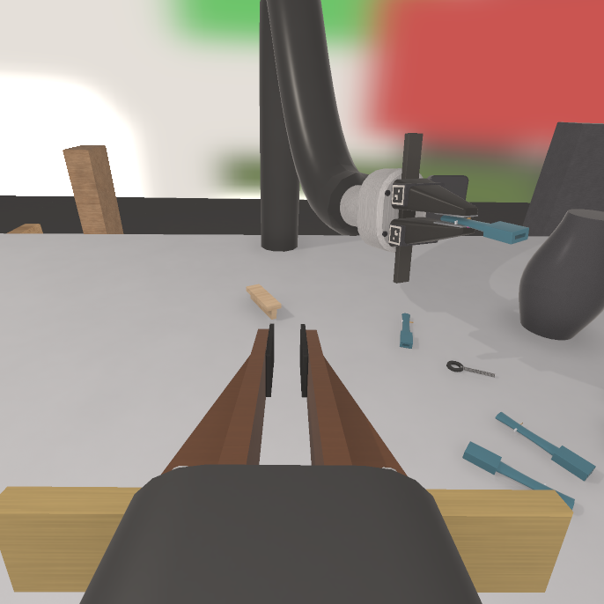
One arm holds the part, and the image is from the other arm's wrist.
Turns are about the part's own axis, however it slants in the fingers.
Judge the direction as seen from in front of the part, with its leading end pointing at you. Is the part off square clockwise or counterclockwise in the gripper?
counterclockwise
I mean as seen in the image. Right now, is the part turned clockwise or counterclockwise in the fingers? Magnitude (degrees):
counterclockwise, 10°
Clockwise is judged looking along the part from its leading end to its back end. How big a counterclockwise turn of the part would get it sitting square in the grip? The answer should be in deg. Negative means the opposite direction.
-10
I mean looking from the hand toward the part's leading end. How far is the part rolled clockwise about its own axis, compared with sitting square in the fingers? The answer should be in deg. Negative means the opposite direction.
10
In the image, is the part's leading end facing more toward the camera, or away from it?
toward
